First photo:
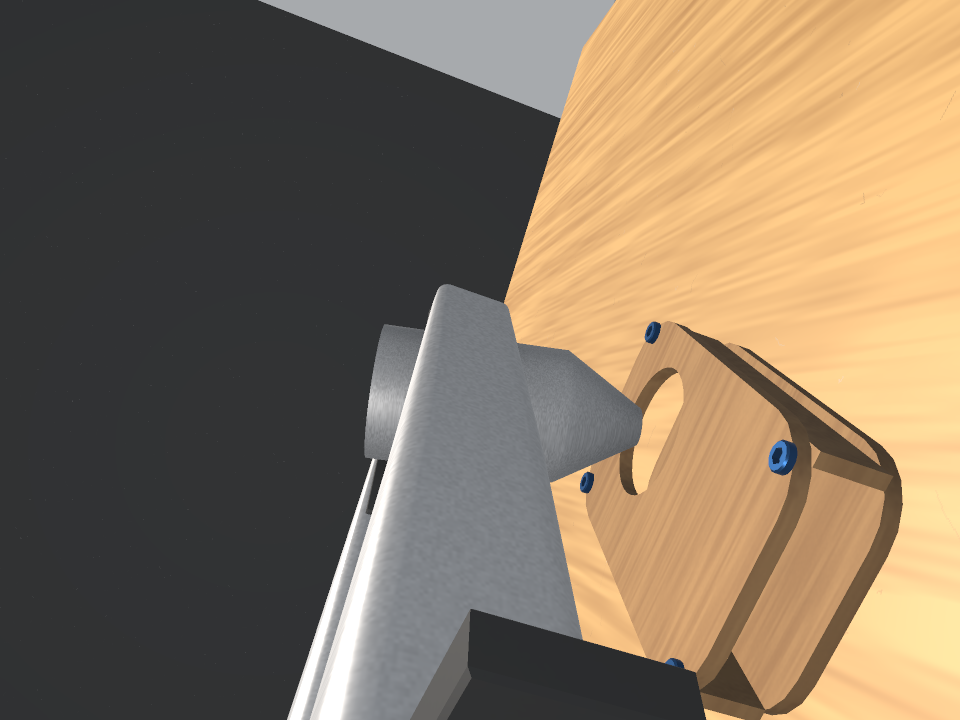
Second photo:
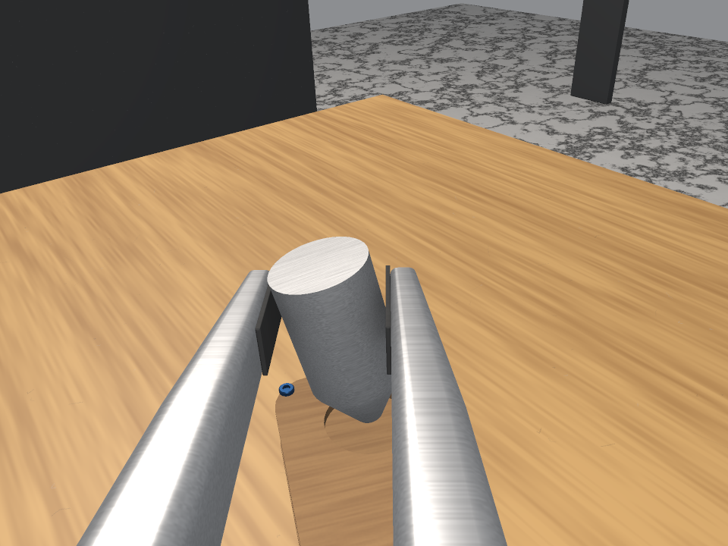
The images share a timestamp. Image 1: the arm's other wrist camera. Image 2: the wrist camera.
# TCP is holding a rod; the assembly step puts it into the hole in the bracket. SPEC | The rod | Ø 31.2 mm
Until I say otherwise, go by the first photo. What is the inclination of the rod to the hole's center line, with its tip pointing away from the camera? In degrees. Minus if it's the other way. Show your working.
If it were straight, the rod would be seen about 69° from end-on
It's seen about 76° from end-on
Its tail end leans 76 - 69 = 7° further from the camera, so its tip points nearer to the camera
=> -7

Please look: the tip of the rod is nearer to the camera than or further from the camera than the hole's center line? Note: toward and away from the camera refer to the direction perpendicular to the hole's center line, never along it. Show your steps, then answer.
The first photo: tip at (637, 426), hole at (649, 430)
The second photo: tip at (369, 413), hole at (369, 419)
Let g be the gap along the axis, d the offset away from the first photo's camera, and s the offset downward in the first photo
s ≈ 0.1 mm
In the first photo it looks 2.9 mm out along the axis: 0.93 g + 0.37 d = 2.9
In the second photo it looks 0.4 mm across the axis (right is positive): -0.48 d - 0.88 s = 0.4
Solving: g = 3.5 mm, d = -1.0 mm
=> Nearer

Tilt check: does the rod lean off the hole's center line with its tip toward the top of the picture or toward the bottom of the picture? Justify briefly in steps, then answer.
Tip at (637, 426)
50 mm back along its center line: (425, 397)
If it were straight, that would be at (436, 360)
The difference has a component of 39.4 px toward the bottom of the picture
At about 4.38 px/mm, that's 39.4 / 4.38 = 9.0 mm
Its tail end leans asin(9.0 / 50) = 10° that way, so its tip points toward the top of the picture
=> Up
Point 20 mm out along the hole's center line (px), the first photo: (571, 404)
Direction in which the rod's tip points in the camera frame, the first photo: [0.99, 0.14, 0.04]
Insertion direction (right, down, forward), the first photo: [0.94, 0.31, 0.16]
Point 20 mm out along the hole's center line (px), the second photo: (367, 375)
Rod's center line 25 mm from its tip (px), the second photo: (350, 358)
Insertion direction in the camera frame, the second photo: [0.04, 0.85, 0.53]
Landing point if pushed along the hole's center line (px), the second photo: (370, 420)
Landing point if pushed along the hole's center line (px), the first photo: (650, 431)

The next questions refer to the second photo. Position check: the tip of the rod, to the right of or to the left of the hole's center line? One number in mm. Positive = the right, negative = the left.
0.4
